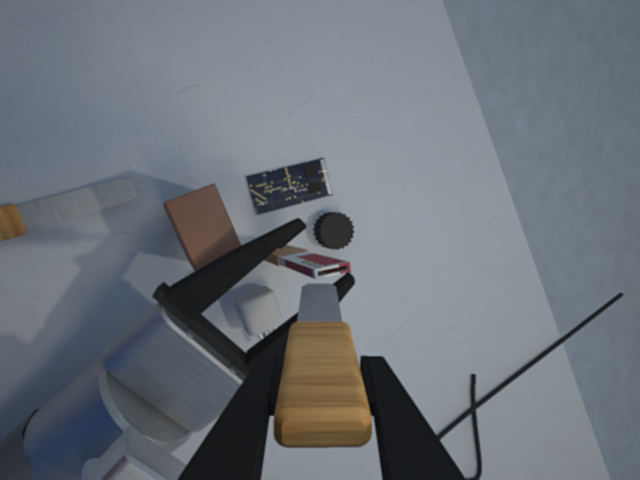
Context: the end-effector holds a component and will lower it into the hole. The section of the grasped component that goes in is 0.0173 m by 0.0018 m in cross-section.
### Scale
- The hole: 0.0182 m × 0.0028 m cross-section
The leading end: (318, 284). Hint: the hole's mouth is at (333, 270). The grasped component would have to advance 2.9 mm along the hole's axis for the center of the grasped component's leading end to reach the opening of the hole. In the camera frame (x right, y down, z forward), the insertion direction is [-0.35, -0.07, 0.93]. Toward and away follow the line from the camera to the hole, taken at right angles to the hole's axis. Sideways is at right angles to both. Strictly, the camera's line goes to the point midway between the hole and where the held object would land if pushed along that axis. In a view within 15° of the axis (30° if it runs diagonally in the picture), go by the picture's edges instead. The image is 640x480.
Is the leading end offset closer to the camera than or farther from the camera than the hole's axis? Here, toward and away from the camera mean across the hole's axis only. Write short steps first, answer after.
Leading end at (318, 284), hole at (333, 270)
Gap along the axis ≈ 2.9 mm
Pushed straight in, it lands at (316, 283)
Its miss has a component of 10.9 px closer to the camera
Scale that way ≈ 1.72 px/mm
Offset = 10.9 / 1.72 = 6.3 mm
Answer: Closer

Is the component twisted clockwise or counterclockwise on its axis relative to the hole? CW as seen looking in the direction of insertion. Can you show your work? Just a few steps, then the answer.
Across its leading end, its midline runs from (307, 284) to (329, 284)
Matched to the hole, that would run from (307, 285) to (329, 282)
So it's rolled about 8° clockwise
Answer: Clockwise

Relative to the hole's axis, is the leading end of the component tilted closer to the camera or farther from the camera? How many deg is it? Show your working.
Leading end at (318, 284)
50 mm back along its center line: (319, 312)
If it were straight, that would be at (360, 302)
The difference has a component of 31.2 px closer to the camera
At about 2.17 px/mm, that's 31.2 / 2.17 = 14.4 mm
Its rear end leans asin(14.4 / 50) = 17° that way, so its leading end points farther from the camera
Answer: Farther, 17°

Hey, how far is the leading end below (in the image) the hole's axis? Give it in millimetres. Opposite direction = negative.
9.6

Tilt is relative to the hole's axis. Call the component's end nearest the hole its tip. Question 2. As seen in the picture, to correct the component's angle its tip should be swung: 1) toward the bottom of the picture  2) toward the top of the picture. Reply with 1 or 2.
1

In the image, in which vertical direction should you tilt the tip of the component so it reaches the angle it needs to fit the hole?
Down

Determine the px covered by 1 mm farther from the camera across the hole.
1.7

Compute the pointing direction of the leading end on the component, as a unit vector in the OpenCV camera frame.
[-0.01, -0.15, 0.99]

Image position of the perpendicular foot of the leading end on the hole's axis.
(335, 271)
